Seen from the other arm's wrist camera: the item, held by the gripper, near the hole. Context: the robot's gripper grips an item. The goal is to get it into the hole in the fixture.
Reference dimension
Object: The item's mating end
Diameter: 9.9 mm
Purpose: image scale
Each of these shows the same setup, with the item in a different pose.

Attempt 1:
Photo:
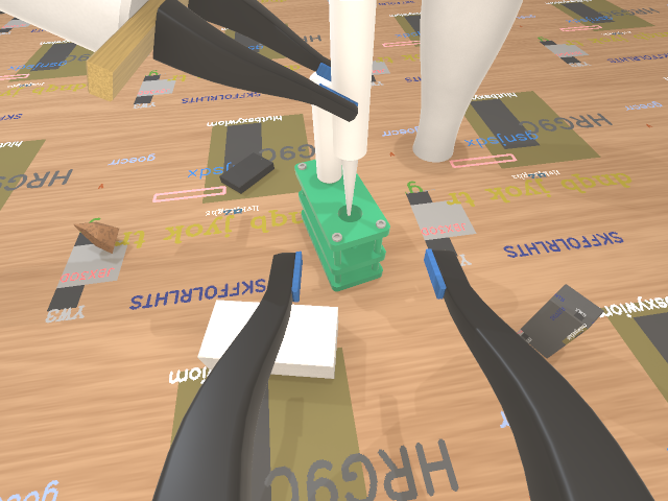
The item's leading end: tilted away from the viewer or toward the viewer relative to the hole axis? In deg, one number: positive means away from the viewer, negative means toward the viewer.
0
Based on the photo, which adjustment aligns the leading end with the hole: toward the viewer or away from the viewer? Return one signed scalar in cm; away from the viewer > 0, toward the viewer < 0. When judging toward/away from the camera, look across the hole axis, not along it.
0.15

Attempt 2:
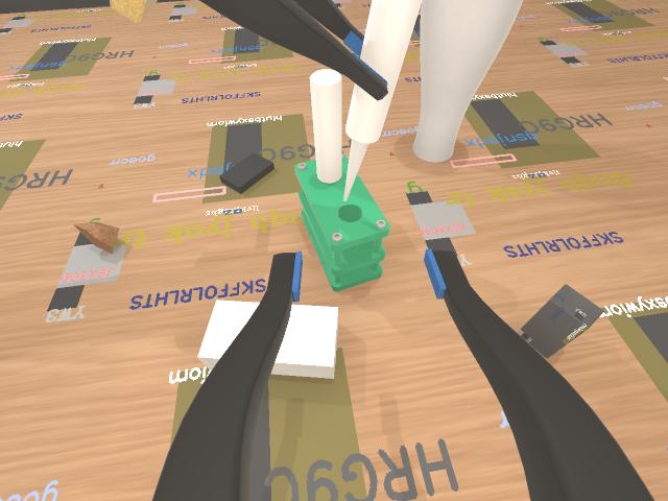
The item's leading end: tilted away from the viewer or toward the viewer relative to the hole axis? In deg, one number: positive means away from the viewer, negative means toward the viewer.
2
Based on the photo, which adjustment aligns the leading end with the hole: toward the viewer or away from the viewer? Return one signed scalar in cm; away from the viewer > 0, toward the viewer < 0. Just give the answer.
0.09

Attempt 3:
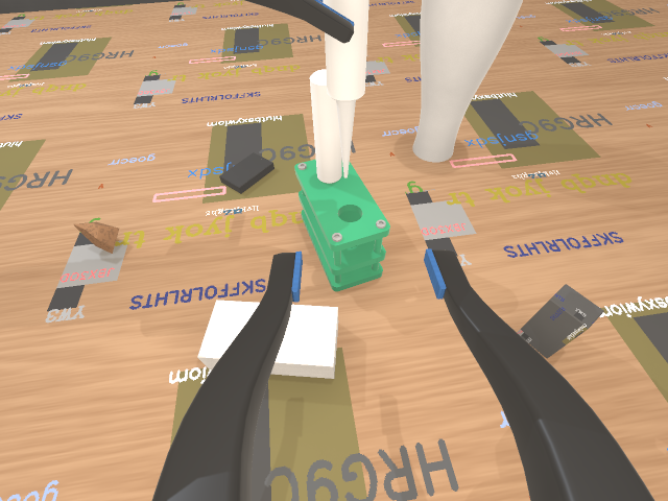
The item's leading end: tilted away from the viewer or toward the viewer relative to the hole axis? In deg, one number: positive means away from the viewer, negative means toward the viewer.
-2
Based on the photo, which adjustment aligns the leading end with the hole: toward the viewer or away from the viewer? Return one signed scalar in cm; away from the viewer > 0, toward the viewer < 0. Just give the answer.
-0.03

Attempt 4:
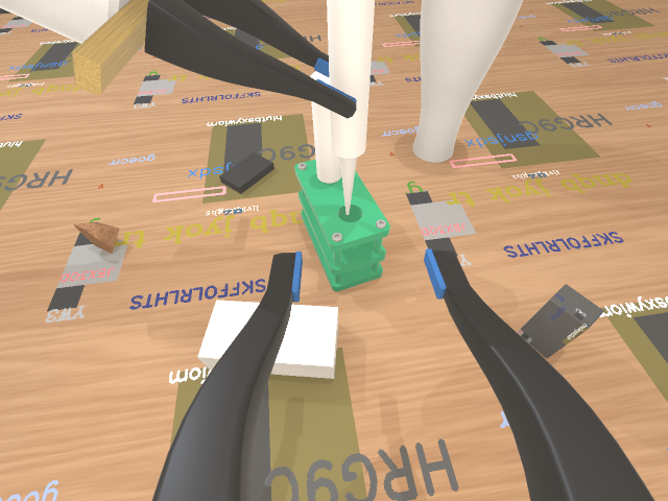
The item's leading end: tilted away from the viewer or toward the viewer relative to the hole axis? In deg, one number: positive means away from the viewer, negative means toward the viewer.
0
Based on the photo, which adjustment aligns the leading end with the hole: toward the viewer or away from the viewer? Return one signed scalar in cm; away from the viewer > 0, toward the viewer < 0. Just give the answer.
0.34

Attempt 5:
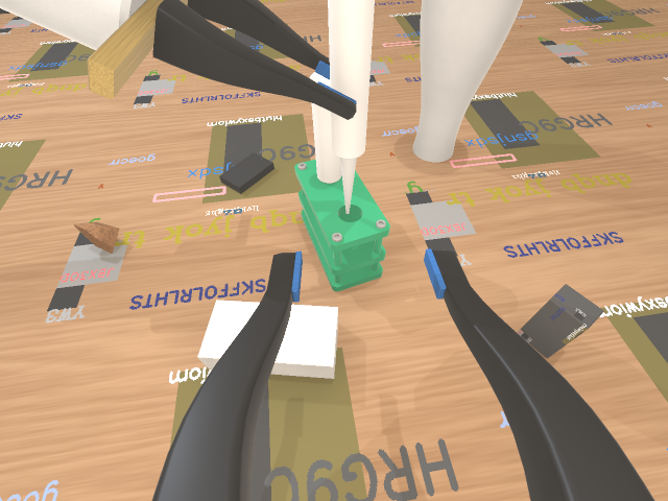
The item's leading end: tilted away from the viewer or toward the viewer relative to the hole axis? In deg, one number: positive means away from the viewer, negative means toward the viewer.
0
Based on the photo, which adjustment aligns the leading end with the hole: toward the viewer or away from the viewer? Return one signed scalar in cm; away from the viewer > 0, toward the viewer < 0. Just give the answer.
0.01
